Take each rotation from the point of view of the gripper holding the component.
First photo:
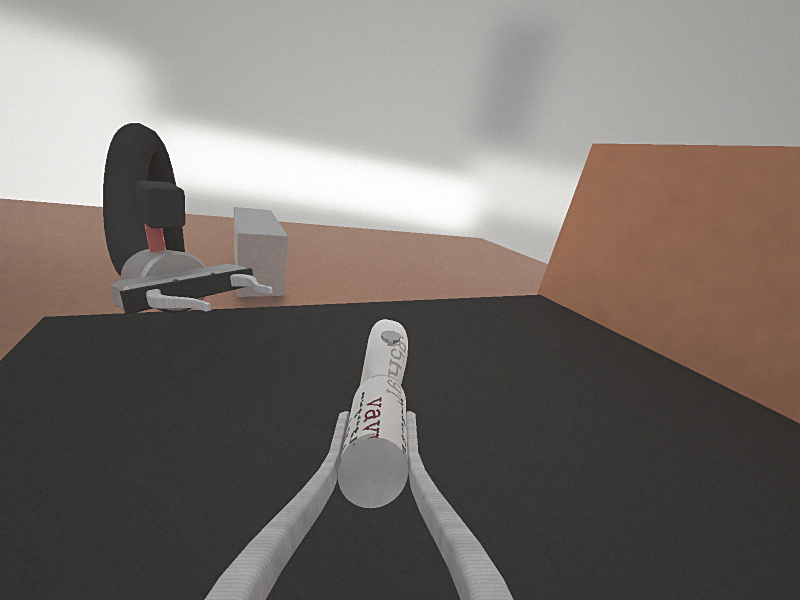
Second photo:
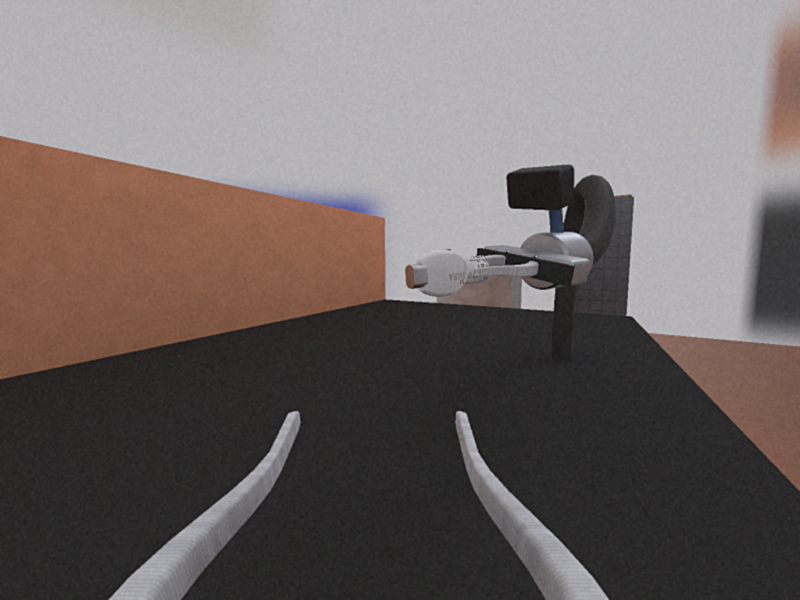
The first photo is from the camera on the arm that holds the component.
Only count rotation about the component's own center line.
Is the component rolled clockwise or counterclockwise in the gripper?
Clockwise
